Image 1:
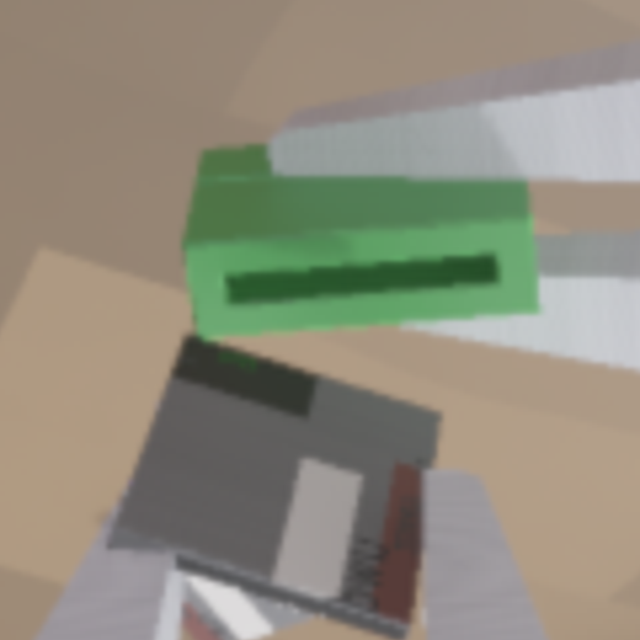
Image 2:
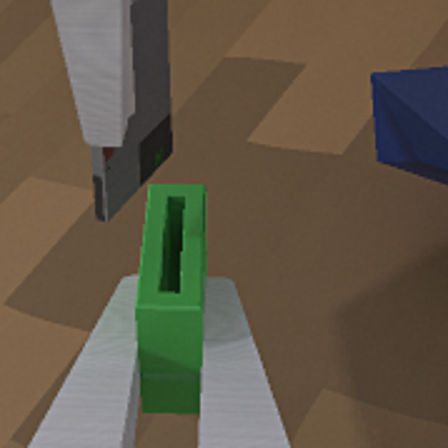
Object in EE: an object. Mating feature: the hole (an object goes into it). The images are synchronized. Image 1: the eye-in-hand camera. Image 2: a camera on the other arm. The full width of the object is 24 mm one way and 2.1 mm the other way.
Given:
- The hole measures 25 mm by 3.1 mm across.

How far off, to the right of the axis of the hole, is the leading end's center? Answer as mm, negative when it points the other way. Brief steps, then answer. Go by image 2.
Leading end at (136, 185), hole at (173, 240)
Gap along the axis ≈ 7.4 mm
Pushed straight in, it lands at (138, 220)
Its miss has a component of 33.5 px to the left
Scale that way ≈ 6.06 px/mm
Offset = 33.5 / 6.06 = 5.5 mm
=> -5.5
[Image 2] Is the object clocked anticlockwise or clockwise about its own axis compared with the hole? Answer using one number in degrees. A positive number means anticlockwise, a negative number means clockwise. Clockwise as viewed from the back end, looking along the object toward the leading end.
-22
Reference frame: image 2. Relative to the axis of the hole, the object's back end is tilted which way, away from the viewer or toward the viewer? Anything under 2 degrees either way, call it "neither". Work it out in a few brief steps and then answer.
Leading end at (136, 185)
20 mm back along its center line: (130, 75)
If it were straight, that would be at (130, 80)
The difference has a component of 5.7 px away from the viewer
At about 3.18 px/mm, that's 5.7 / 3.18 = 1.8 mm
Its back end leans asin(1.8 / 20) = 5° that way, so its leading end points toward the viewer
=> away
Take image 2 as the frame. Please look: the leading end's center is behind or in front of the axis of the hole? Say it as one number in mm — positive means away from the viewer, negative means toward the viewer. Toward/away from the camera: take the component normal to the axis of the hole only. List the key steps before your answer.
Image 2: leading end at (136, 185), hole at (173, 240)
Image 1: leading end at (310, 380), hole at (360, 280)
Let g be the gap along the axis, d the offset away from image 2's camera, and s the offset to the right in image 2
s ≈ -5.5 mm
In image 2 it looks 9.1 mm out along the axis: 0.78 g + 0.63 d + 0.01 s = 9.1
In image 1 it looks -4.1 mm across the axis (right is positive): -0.97 d - 0.23 s = -4.1
Solving: g = 7.3 mm, d = 5.5 mm
=> 5.5
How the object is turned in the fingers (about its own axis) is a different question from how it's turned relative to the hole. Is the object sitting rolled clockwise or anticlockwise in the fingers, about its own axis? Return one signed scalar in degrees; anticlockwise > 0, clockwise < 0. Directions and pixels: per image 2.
-17
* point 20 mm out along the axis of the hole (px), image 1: (356, 386)
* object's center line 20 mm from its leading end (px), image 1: (279, 501)
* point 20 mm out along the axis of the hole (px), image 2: (169, 137)
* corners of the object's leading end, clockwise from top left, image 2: (161, 151), (172, 153), (108, 223), (96, 220)
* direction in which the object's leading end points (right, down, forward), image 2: [0.06, 0.90, 0.42]
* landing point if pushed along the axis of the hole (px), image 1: (313, 342)
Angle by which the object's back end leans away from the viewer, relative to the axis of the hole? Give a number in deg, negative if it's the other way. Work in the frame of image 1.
1
